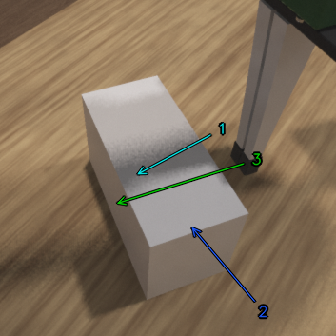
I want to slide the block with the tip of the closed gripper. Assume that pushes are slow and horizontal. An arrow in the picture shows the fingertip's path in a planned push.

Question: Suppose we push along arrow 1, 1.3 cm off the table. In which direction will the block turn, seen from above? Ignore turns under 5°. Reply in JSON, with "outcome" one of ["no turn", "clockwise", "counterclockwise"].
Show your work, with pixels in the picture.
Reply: The push goes from (210, 135) to (138, 173).
In the picture, it goes mostly left.
The center of mass is at (152, 180). Projected to the push's height, it's at (151, 198).
The push's line passes above the center of mass.
Pushing left, above the center of mass, turns it counterclockwise.
Answer: {"outcome": "counterclockwise"}
